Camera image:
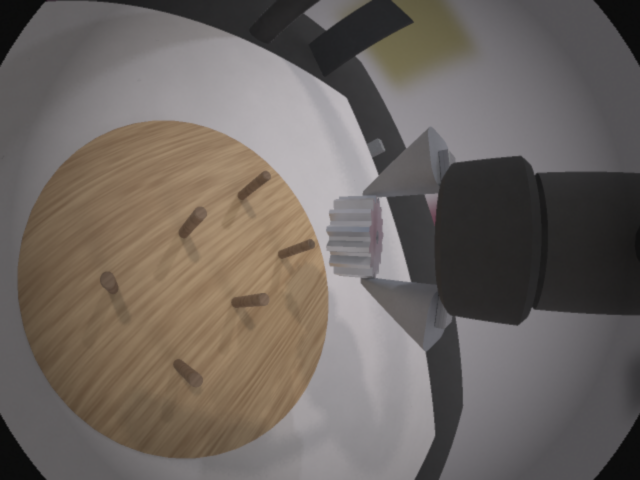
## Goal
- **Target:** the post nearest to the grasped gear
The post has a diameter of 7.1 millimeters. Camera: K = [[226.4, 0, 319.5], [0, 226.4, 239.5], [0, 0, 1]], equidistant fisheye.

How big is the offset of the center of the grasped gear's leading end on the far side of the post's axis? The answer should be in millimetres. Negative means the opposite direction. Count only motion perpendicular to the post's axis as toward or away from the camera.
1.5

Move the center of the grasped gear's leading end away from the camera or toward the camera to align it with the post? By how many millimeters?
Toward, 1.5 mm

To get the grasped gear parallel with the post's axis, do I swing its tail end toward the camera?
Yes

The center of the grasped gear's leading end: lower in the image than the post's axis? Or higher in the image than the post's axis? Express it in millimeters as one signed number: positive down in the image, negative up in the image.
1.9

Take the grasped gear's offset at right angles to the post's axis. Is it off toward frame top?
No

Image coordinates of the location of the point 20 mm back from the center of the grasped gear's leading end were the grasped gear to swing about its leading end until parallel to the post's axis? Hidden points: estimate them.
(367, 226)

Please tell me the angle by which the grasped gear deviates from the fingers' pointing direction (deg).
25°

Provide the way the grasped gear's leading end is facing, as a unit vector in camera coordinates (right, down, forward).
[-0.91, -0.03, 0.41]

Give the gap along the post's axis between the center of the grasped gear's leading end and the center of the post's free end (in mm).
23.5 mm

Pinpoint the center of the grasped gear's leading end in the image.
(341, 236)

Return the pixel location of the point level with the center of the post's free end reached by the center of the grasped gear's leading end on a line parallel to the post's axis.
(314, 245)

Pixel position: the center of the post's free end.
(312, 243)
